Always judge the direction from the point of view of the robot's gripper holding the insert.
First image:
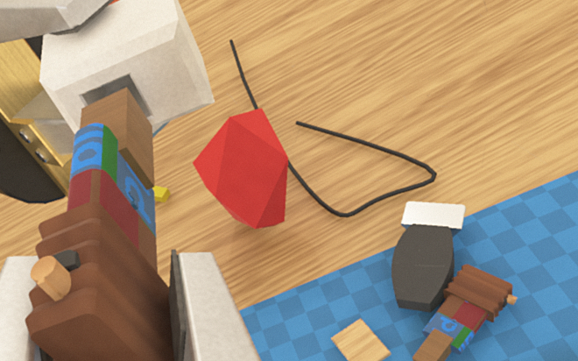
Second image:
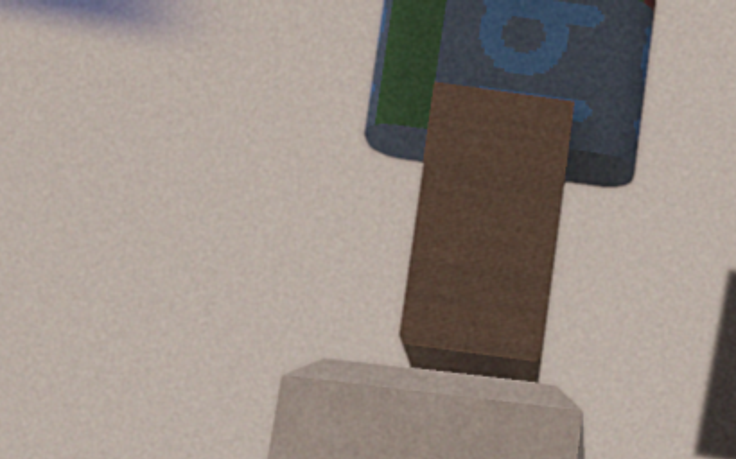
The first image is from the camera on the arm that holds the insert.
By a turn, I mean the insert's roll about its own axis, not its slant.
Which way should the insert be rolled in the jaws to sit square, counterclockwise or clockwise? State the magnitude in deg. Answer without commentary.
clockwise, 30°
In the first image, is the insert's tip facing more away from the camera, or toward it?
away
